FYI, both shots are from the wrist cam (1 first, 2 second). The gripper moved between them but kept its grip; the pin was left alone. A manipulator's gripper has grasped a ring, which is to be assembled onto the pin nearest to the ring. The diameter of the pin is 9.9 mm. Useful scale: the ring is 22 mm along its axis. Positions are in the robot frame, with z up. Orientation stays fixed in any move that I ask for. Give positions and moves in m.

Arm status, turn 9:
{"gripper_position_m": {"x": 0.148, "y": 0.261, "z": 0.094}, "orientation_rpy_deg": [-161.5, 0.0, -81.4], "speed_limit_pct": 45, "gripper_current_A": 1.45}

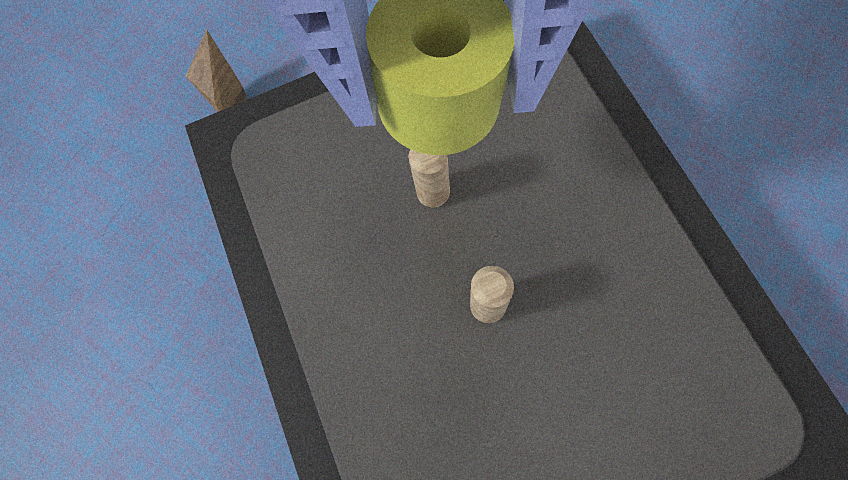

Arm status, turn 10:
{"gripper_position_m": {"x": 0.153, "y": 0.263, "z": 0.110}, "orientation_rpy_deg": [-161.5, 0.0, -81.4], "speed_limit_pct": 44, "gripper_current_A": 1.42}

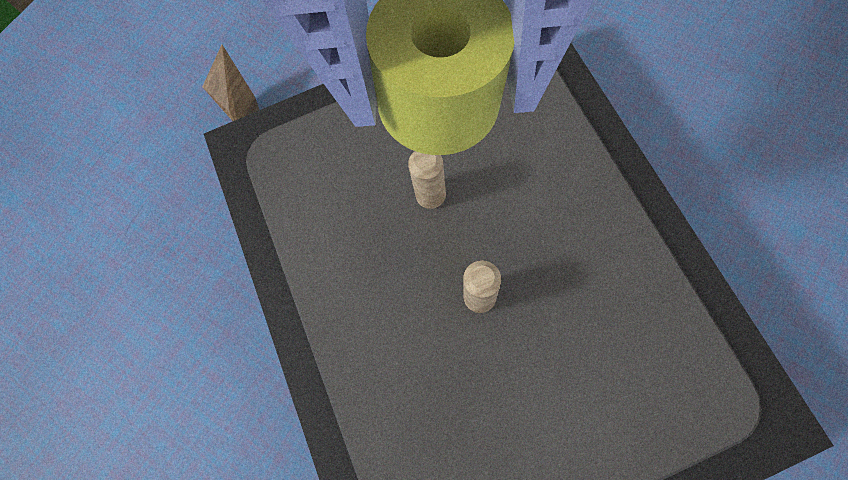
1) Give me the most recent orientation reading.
[-161.5, 0.0, -81.4]
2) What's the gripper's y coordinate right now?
0.263
